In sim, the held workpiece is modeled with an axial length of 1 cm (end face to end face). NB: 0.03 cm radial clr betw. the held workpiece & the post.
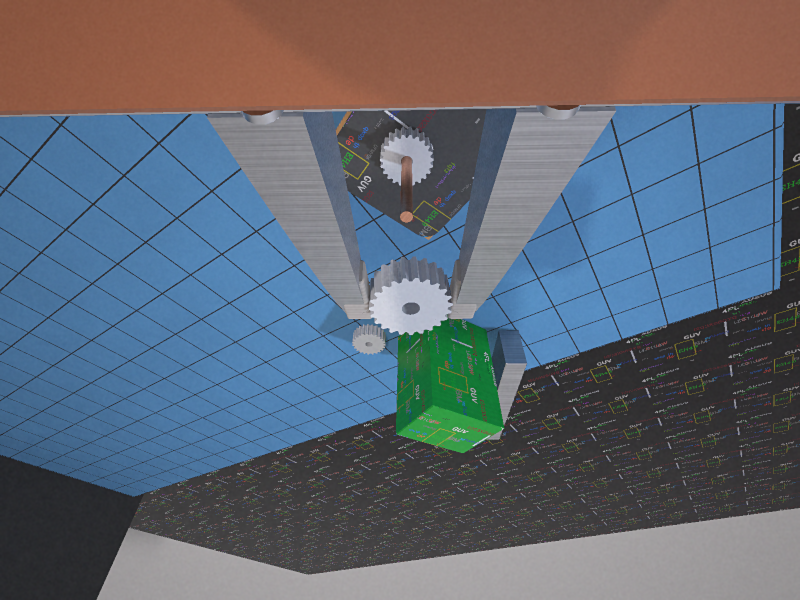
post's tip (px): (406, 216)
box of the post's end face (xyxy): [400, 211, 412, 222]
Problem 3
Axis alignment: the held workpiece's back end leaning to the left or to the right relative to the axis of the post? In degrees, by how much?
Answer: right, 3.5 degrees
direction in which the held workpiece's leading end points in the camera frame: [-0.05, -0.72, 0.69]
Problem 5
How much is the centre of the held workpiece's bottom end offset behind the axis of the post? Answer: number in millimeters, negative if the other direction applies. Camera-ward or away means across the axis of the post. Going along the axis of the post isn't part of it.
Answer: 1
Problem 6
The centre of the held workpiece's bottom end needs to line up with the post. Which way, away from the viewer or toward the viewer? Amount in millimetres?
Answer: toward, 1 mm
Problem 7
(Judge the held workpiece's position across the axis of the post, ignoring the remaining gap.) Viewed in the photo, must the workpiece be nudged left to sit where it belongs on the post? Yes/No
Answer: Yes
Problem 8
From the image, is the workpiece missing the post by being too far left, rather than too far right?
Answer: No
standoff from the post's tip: 40 mm
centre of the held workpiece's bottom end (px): (409, 287)
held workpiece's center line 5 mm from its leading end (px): (410, 298)
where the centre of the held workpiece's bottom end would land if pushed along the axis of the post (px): (408, 218)
